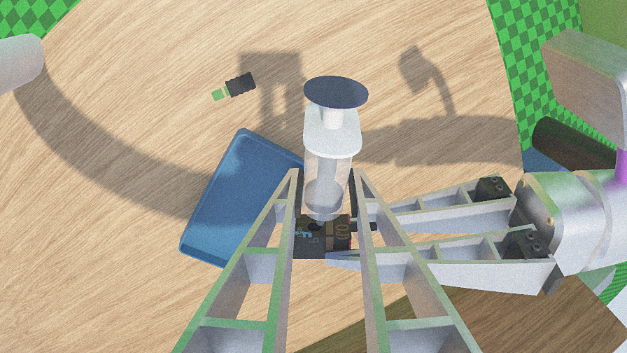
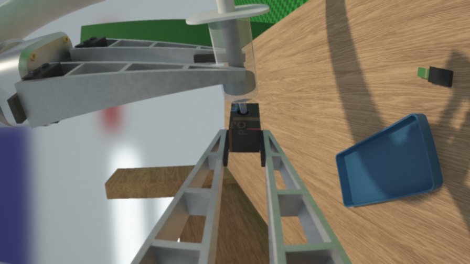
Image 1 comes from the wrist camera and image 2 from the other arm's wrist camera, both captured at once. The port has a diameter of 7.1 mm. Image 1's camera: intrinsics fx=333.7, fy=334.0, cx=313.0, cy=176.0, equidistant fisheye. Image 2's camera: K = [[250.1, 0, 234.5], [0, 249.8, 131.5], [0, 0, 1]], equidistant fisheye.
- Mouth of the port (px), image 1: [314, 226]
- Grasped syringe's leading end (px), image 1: [320, 223]
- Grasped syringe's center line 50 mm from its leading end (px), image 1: [330, 141]
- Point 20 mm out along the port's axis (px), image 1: [313, 195]
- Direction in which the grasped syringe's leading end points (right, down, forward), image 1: [-0.07, 0.75, 0.66]
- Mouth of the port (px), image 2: [243, 112]
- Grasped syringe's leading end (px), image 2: [243, 111]
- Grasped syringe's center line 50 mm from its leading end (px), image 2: [229, 28]
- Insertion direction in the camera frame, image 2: [0.01, 0.82, 0.57]
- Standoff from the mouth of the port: 2.1 mm
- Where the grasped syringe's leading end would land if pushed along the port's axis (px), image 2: [243, 114]
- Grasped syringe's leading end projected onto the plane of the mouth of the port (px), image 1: [320, 226]
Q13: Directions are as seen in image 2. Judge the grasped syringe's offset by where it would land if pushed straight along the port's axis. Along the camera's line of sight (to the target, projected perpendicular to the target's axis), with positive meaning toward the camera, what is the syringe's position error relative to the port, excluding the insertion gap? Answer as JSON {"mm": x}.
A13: {"mm": 3.1}
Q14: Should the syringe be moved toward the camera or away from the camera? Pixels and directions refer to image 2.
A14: away from the camera
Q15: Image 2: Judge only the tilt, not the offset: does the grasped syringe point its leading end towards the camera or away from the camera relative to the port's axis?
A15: Away
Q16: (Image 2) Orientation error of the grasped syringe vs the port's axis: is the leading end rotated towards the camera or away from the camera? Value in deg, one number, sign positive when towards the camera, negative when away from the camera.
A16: -6
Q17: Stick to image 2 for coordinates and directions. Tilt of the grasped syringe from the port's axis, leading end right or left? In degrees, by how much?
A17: Right, 8 degrees
